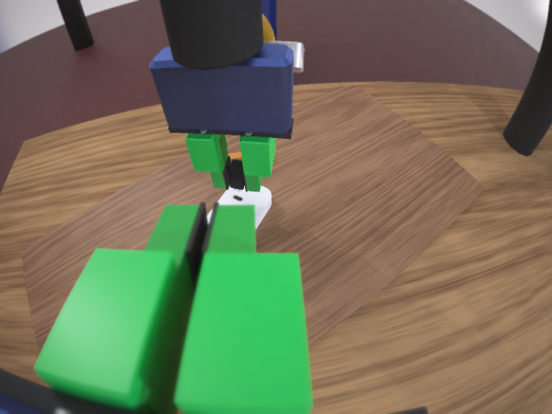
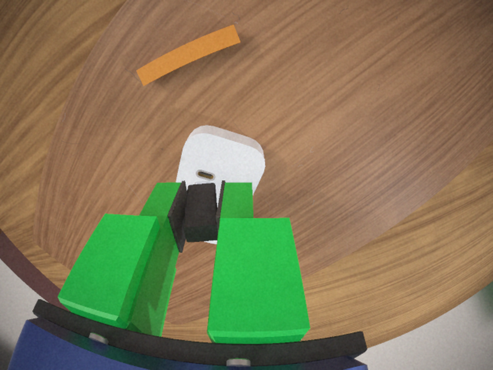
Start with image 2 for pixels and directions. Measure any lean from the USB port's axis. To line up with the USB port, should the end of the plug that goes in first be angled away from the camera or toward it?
toward

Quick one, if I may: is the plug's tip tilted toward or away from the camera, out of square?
Away

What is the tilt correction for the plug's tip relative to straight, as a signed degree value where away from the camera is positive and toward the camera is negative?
-5°

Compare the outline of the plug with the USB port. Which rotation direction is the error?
Counterclockwise

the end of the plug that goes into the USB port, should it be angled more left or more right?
right

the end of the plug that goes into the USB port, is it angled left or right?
left

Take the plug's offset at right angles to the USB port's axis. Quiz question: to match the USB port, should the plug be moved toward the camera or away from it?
Away from it

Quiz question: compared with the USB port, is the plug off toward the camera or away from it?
Toward it

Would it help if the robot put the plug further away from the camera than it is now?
Yes
